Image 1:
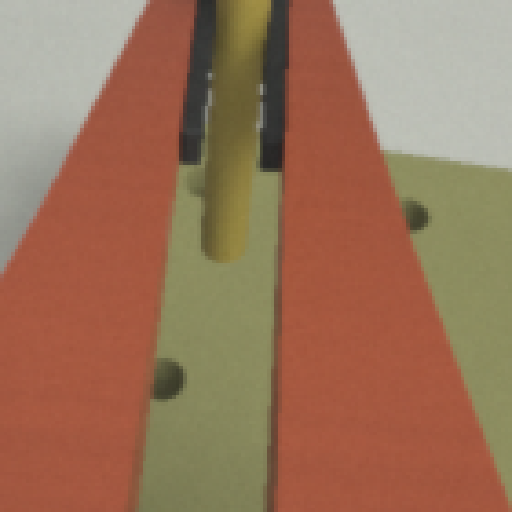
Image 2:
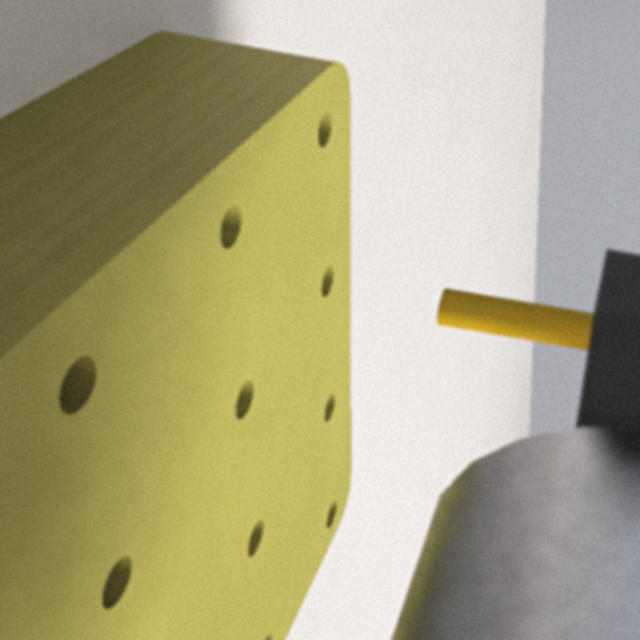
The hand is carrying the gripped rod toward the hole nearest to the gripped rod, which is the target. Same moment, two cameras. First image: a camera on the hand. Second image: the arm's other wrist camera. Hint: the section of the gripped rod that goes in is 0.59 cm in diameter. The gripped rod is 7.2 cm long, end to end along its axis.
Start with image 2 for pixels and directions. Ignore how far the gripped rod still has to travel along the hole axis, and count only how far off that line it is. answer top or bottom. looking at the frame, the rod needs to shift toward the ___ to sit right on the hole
top
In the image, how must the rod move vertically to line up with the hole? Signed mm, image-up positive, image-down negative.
+6 mm
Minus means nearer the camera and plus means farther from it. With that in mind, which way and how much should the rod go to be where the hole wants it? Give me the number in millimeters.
-4 mm
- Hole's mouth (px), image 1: [161, 378]
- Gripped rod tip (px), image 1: [223, 244]
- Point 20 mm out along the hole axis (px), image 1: [165, 290]
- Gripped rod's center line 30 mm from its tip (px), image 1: [237, 72]
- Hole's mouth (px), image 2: [231, 227]
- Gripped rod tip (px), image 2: [441, 306]
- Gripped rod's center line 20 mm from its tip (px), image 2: [570, 328]
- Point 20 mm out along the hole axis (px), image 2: [364, 250]
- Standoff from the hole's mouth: 32 mm
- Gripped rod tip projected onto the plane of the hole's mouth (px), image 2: [231, 270]
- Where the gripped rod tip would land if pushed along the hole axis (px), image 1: [211, 392]
